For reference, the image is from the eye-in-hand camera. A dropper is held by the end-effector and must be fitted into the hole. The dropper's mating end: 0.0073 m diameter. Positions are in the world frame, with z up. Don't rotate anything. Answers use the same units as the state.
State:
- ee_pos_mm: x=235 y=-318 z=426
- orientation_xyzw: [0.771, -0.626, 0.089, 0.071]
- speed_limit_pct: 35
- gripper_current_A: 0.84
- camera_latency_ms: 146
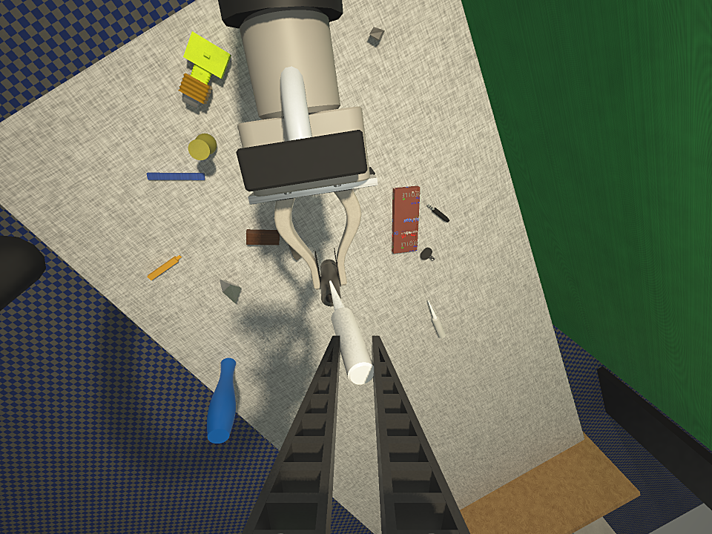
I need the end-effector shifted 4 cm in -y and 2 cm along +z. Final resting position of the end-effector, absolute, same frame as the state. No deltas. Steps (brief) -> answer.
Now at x=235 y=-318 z=426
Move by x=0 y=-40 z=20
x: 235 + 0 = 235
y: -318 - 40 = -358
z: 426 + 20 = 446
So: x=235 y=-358 z=446
